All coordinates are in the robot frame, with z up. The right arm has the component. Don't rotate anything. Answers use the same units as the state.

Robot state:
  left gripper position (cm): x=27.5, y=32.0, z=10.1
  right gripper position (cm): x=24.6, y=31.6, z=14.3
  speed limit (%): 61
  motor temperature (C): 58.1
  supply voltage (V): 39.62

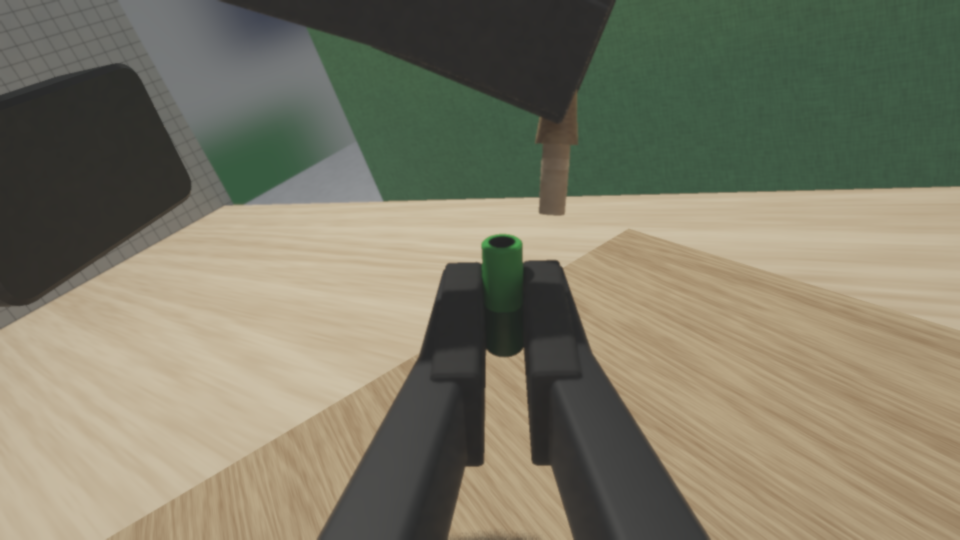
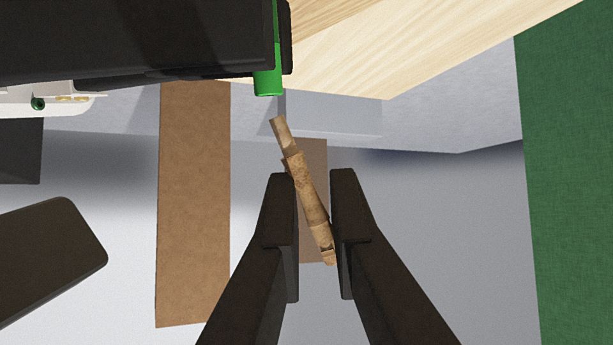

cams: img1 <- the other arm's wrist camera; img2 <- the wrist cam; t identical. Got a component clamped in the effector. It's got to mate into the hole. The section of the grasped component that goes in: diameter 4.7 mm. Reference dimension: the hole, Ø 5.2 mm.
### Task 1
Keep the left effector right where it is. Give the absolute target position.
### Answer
x=27.5, y=32.0, z=10.1
